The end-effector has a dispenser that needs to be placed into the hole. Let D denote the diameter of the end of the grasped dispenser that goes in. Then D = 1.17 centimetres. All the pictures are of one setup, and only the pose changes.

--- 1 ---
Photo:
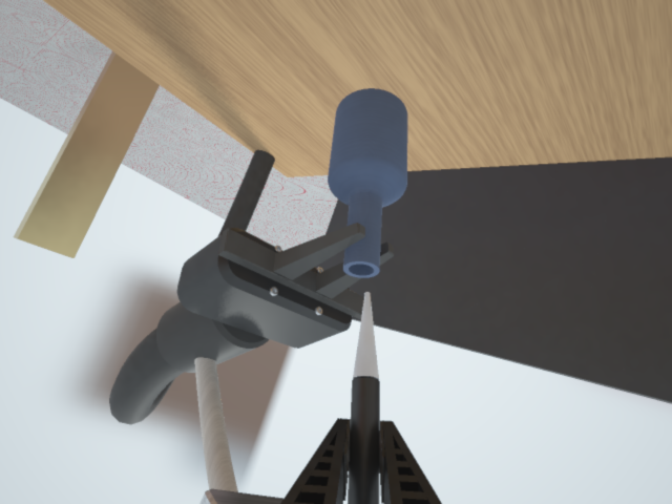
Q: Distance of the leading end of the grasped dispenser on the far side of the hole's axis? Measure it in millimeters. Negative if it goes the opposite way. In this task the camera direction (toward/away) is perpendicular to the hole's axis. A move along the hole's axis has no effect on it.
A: -1.8

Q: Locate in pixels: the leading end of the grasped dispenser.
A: (367, 293)

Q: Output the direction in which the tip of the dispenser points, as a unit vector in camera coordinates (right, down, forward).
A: [0.06, -0.86, 0.50]

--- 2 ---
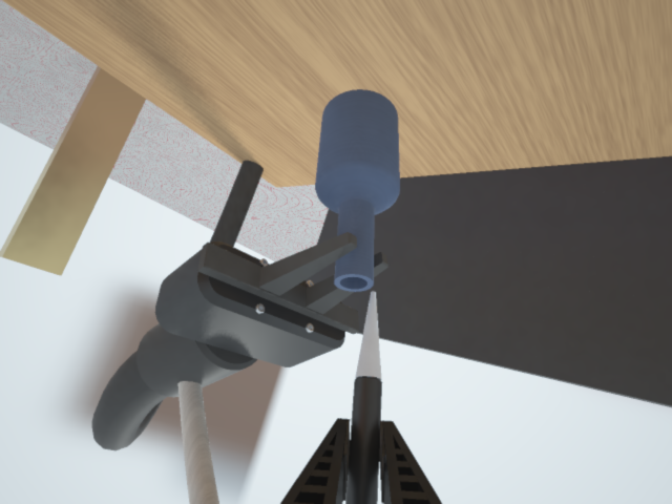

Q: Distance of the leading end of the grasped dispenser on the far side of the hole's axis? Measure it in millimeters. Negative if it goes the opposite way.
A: 9.1

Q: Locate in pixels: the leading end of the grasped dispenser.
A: (373, 292)

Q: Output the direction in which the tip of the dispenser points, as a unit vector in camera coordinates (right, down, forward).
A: [0.09, -0.87, 0.49]

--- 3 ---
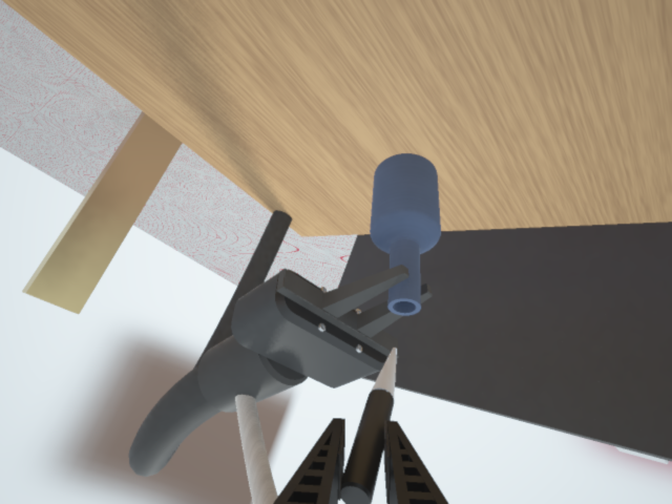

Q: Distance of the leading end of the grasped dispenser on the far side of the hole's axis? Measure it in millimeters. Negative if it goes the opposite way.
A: 7.7

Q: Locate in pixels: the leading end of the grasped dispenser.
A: (394, 349)

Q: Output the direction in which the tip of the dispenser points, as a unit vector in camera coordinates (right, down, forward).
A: [0.28, -0.34, 0.90]

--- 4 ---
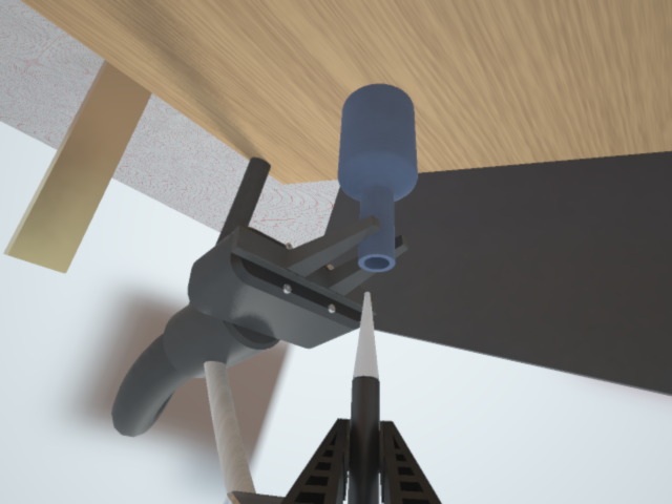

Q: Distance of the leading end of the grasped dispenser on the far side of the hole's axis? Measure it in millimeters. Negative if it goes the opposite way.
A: 1.7

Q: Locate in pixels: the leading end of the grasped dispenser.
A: (367, 293)

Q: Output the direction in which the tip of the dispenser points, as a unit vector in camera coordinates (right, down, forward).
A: [0.06, -0.86, 0.50]

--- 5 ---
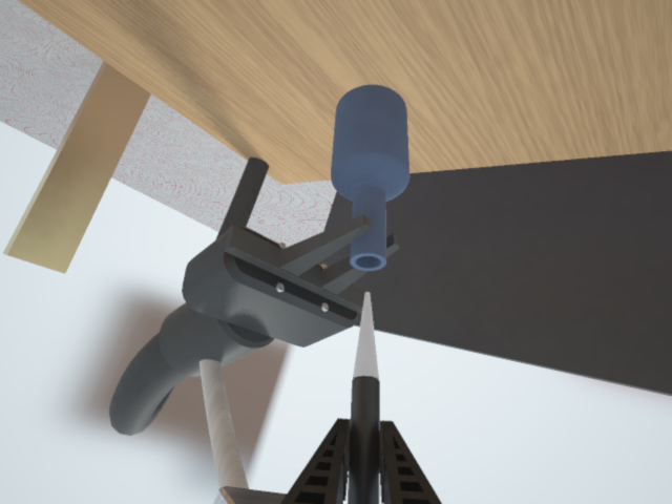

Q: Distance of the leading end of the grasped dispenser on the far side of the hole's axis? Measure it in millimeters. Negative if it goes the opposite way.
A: 0.0

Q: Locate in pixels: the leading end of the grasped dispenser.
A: (367, 293)

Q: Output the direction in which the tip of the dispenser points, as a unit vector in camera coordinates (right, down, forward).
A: [0.06, -0.86, 0.50]

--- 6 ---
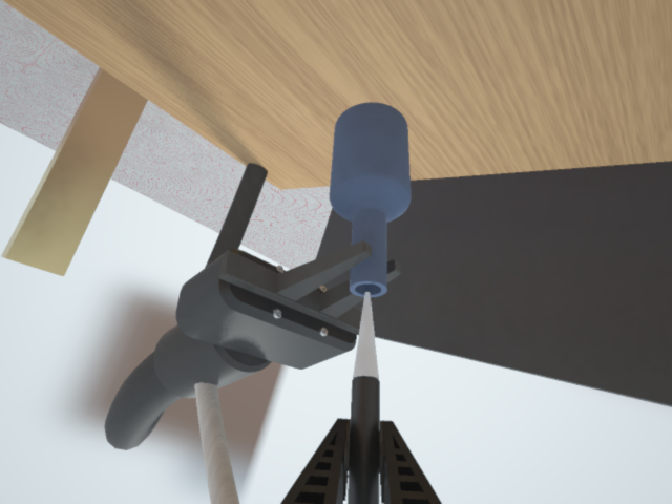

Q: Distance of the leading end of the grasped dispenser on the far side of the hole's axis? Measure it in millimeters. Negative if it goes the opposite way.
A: -0.1

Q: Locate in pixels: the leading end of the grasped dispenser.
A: (367, 293)

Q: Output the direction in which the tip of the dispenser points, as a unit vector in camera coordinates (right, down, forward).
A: [0.06, -0.86, 0.50]

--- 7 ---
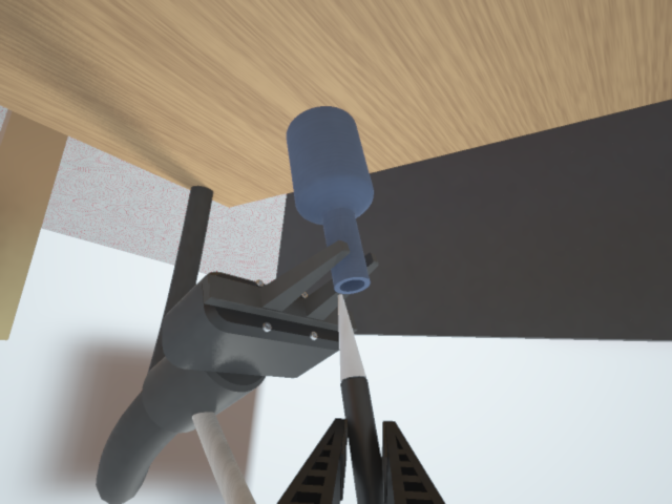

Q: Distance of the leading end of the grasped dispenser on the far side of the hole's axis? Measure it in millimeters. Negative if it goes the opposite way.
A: -3.6

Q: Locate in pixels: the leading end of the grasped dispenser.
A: (340, 295)

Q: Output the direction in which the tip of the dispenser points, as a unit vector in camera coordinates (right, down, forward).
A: [-0.14, -0.84, 0.53]

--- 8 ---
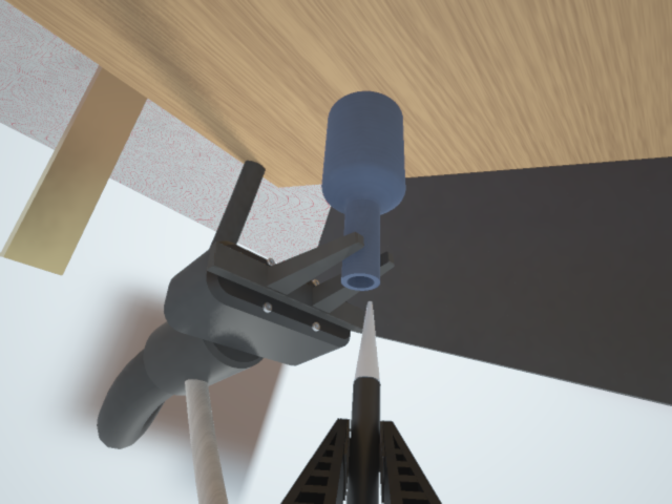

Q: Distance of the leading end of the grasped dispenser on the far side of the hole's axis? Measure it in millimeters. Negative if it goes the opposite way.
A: 17.8

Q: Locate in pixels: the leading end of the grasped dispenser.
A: (369, 302)

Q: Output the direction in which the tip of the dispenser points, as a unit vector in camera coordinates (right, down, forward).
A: [0.08, -0.77, 0.63]
